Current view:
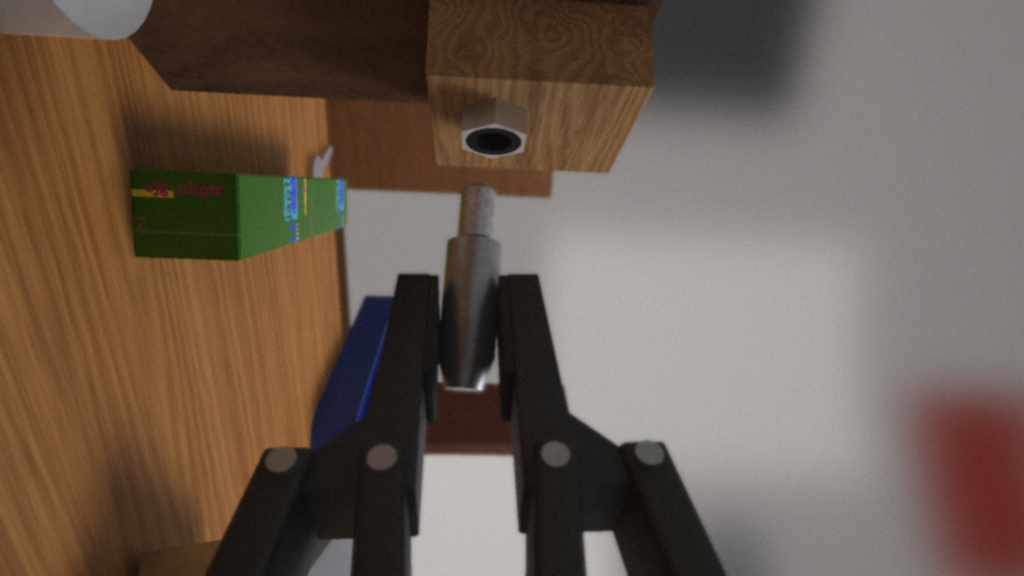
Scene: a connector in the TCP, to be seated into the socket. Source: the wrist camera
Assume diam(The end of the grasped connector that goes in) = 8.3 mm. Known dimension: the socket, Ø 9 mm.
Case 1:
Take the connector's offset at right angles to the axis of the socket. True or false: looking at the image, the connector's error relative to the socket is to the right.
False

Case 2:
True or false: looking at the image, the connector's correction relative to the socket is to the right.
True

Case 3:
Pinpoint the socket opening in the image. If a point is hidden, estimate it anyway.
(493, 142)

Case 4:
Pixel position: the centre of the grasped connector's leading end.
(479, 188)

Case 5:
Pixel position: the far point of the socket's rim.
(493, 150)

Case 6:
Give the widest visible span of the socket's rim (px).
37 px

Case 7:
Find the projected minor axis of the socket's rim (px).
18 px

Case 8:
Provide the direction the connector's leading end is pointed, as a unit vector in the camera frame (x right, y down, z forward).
[0.06, -0.96, 0.26]

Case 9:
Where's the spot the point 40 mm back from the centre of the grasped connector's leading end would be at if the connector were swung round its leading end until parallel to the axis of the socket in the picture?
(474, 358)

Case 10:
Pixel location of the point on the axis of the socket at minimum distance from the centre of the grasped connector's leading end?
(492, 189)

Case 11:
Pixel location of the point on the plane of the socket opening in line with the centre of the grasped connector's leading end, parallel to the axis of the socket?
(480, 140)

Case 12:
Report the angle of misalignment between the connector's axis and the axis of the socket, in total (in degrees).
2 degrees
